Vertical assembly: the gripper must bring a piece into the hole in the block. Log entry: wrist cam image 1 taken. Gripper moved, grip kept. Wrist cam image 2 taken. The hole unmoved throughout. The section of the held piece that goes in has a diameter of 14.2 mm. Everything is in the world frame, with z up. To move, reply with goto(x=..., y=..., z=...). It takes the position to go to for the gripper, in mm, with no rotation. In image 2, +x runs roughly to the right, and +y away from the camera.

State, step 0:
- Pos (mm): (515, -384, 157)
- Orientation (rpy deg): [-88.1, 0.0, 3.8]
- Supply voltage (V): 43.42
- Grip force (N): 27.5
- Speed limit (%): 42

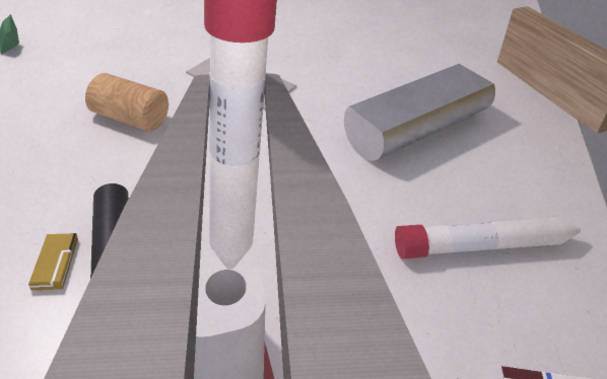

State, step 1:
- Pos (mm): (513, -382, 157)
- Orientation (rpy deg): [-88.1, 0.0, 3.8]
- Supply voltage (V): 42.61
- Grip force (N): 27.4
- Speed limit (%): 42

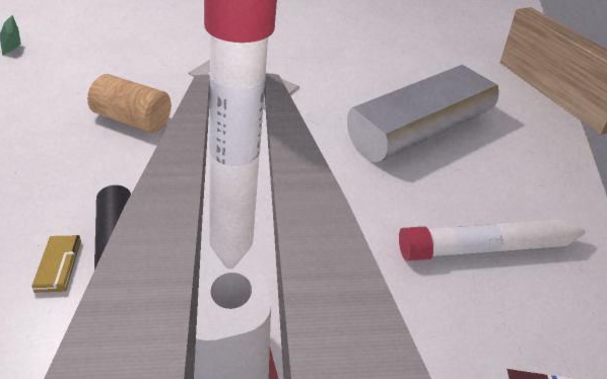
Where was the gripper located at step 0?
(515, -384, 157)
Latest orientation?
[-88.1, 0.0, 3.8]
